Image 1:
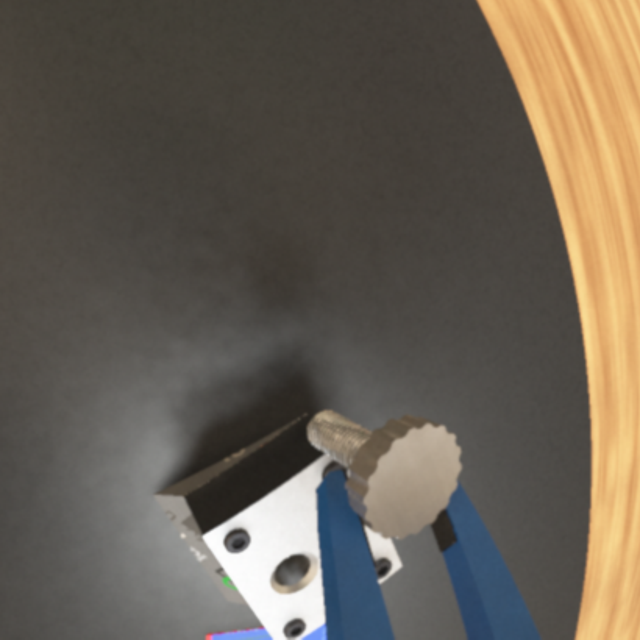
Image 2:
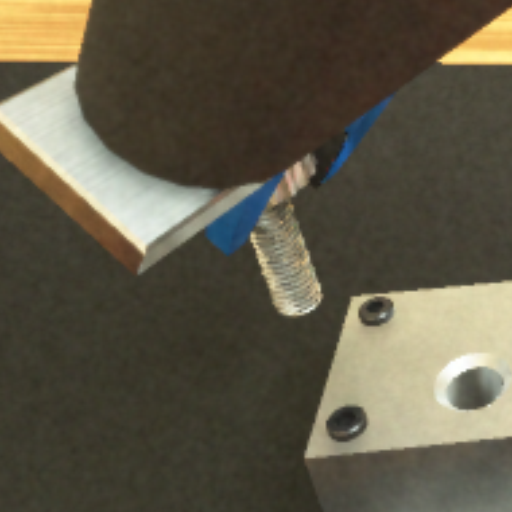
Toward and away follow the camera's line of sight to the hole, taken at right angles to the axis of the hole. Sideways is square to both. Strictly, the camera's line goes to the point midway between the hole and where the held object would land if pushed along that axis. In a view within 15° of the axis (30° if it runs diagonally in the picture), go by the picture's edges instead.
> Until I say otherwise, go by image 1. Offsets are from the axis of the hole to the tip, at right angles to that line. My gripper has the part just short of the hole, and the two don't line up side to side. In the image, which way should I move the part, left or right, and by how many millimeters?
Left, 26.3 mm
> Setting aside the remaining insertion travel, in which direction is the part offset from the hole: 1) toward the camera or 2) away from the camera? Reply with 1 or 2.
1
